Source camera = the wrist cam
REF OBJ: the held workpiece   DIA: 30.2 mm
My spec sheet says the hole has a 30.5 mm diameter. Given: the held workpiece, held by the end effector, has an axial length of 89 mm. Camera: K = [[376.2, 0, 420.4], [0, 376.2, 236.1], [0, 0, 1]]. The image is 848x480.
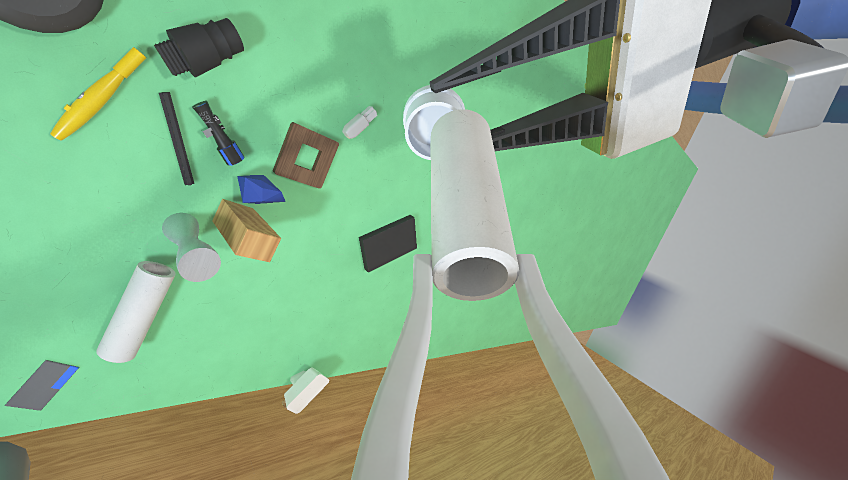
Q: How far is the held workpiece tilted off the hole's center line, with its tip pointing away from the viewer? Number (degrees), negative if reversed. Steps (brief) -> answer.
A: If it were straight, the held workpiece would be seen about 25° from end-on
It's seen about 32° from end-on
Its tail end leans 32 - 25 = 7° away from the viewer, so its tip points toward the viewer
Answer: -7
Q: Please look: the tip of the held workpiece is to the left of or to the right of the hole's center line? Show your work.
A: Tip at (460, 137), hole at (435, 132)
Gap along the axis ≈ 17.9 mm
Pushed straight in, it lands at (457, 122)
Its miss has a component of 23.2 px to the right
Scale that way ≈ 1.84 px/mm
Offset = 23.2 / 1.84 = 12.6 mm
Answer: right
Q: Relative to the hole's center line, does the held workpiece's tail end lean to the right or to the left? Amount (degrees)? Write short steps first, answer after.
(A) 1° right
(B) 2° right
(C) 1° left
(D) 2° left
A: Tip at (460, 137)
50 mm back along its center line: (467, 202)
If it were straight, that would be at (470, 190)
The difference has a component of 4.2 px to the left
At about 2.46 px/mm, that's 4.2 / 2.46 = 1.7 mm
Its tail end leans asin(1.7 / 50) = 2° that way, so its tip points to the right
Answer: D
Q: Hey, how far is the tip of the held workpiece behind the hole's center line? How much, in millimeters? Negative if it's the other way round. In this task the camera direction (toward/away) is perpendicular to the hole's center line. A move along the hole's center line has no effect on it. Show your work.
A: Tip at (460, 137), hole at (435, 132)
Gap along the axis ≈ 17.9 mm
Pushed straight in, it lands at (457, 122)
Its miss has a component of 6.3 px toward the viewer
Scale that way ≈ 1.73 px/mm
Offset = 6.3 / 1.73 = 3.6 mm
Answer: -3.6
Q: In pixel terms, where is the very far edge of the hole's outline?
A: (439, 157)
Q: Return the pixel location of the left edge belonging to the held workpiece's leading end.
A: (430, 140)
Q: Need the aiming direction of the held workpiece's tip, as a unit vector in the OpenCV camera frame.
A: [0.01, -0.73, 0.68]
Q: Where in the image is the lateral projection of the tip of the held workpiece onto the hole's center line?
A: (436, 147)
